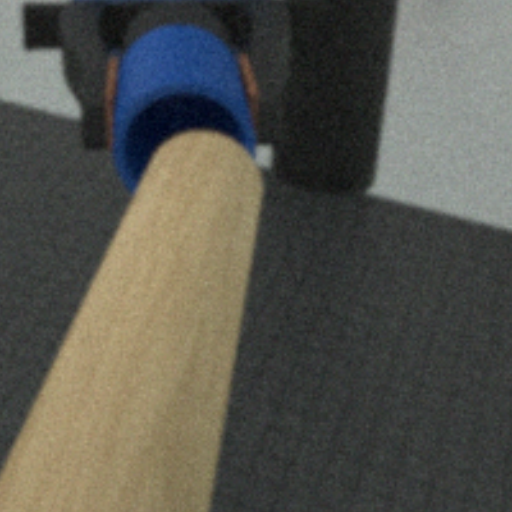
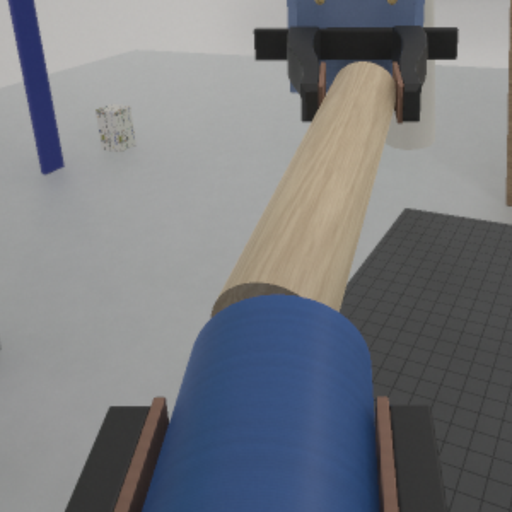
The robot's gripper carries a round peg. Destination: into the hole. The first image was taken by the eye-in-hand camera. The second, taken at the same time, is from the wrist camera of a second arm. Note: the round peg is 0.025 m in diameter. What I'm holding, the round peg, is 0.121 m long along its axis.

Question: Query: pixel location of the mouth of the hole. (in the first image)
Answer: (184, 149)
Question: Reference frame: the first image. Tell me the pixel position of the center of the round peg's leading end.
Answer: (203, 185)
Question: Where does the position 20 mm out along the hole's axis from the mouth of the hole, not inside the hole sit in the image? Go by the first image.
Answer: (188, 191)
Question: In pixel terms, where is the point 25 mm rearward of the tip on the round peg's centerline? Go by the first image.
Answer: (186, 241)
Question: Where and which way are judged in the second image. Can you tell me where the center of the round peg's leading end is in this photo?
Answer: (269, 331)
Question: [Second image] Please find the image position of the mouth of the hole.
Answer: (281, 368)
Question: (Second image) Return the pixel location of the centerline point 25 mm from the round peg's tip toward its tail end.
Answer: (300, 252)
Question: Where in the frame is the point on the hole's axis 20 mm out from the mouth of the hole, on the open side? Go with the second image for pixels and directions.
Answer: (290, 294)
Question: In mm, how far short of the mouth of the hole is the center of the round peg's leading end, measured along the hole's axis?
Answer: 12.2 mm
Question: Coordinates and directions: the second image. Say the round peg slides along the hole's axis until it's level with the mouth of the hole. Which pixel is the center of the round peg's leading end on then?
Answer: (261, 380)
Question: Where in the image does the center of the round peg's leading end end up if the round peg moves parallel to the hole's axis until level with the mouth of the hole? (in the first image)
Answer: (200, 160)
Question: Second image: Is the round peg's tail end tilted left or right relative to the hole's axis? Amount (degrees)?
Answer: 11 deg right
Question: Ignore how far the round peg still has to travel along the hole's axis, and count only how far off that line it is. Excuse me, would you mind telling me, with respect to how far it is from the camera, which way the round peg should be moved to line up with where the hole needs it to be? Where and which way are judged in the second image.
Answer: Nearer the camera
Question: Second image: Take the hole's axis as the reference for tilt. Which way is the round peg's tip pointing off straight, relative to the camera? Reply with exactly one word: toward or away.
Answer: away
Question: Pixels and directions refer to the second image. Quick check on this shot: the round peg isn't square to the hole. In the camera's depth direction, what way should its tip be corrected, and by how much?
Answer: Toward the camera, 5°
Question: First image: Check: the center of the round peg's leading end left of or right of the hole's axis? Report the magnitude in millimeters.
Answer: 3.3 mm right
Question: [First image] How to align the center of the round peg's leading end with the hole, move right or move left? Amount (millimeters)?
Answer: 3.3 mm left
